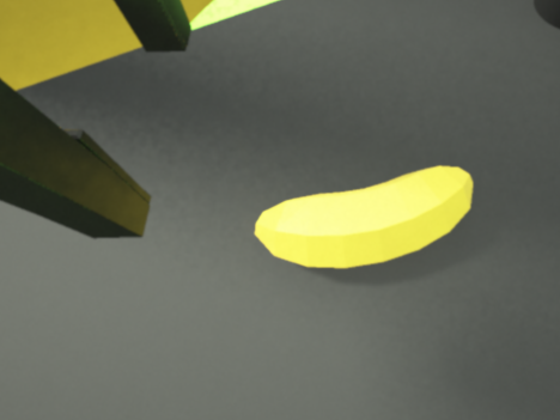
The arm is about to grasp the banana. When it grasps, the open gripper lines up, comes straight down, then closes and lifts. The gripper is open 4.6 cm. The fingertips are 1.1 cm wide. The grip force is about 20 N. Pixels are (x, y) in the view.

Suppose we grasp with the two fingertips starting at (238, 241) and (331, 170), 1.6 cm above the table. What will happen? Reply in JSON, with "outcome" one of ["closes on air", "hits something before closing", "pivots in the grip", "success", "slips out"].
{"outcome": "slips out"}
